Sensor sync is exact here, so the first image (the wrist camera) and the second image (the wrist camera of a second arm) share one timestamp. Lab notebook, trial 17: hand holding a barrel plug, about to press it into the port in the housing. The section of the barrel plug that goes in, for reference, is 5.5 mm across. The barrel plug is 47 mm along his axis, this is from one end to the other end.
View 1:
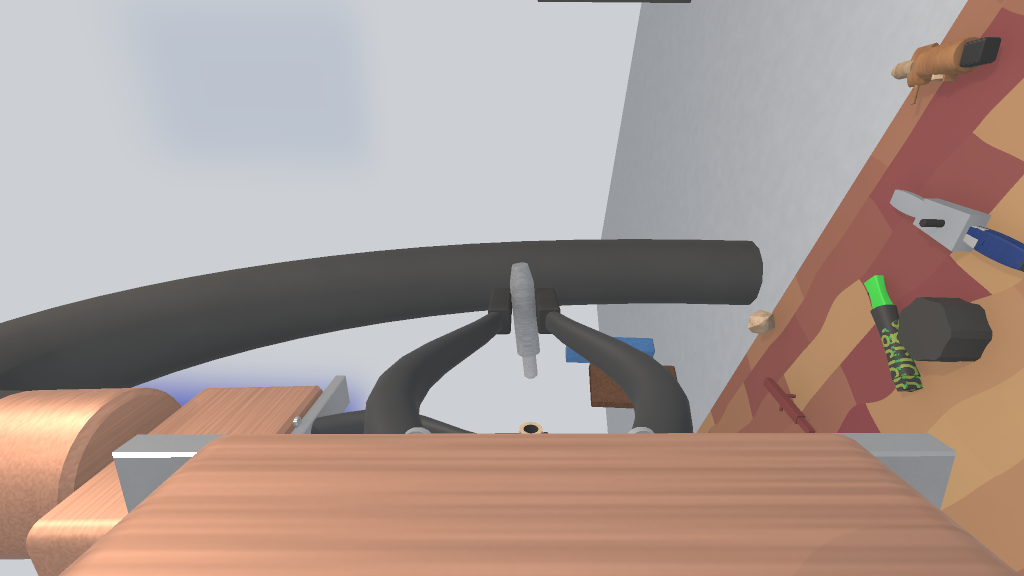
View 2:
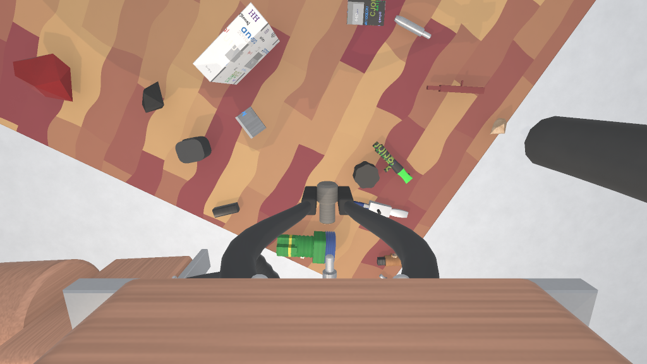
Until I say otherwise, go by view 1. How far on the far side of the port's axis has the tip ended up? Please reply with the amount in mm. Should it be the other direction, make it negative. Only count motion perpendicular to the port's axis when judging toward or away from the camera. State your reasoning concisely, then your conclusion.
View 1: tip at (531, 376), port at (530, 428)
View 2: tip at (329, 255), port at (327, 220)
Let g be the gap along the axis, d the offset away from view 1's camera, and s the offset to the right in view 1
s ≈ 0.0 mm
In view 1 it looks 20.5 mm out along the axis: 0.82 g + 0.57 d = 20.5
In view 2 it looks 1.6 mm across the axis (right is positive): 1.0 d - 0.03 s = 1.6
Solving: g = 23.9 mm, d = 1.6 mm
So: 1.6

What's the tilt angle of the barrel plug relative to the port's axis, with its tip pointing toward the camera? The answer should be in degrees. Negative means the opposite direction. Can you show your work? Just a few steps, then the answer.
Tip at (531, 376)
30 mm back along its center line: (524, 307)
If it were straight, that would be at (531, 306)
The difference has a component of 0.1 px toward the camera
At about 0.88 px/mm, that's 0.1 / 0.88 = 0.1 mm
Its rear end leans asin(0.1 / 30) = 0° that way
So: 0
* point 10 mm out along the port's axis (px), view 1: (530, 408)
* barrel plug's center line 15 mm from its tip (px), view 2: (329, 277)
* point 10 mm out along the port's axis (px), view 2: (327, 235)
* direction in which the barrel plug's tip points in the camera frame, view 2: [0.00, -0.98, -0.18]
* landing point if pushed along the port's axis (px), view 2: (329, 220)
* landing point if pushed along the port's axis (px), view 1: (531, 426)

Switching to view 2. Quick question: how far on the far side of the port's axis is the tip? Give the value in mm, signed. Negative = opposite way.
0.1
